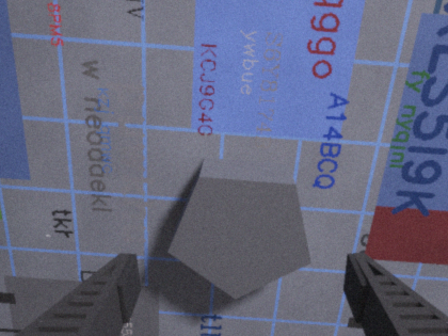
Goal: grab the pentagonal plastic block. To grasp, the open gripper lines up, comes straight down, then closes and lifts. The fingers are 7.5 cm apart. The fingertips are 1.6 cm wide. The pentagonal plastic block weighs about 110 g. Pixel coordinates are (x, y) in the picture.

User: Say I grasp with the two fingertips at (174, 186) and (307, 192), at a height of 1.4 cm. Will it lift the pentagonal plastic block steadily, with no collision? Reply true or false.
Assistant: true
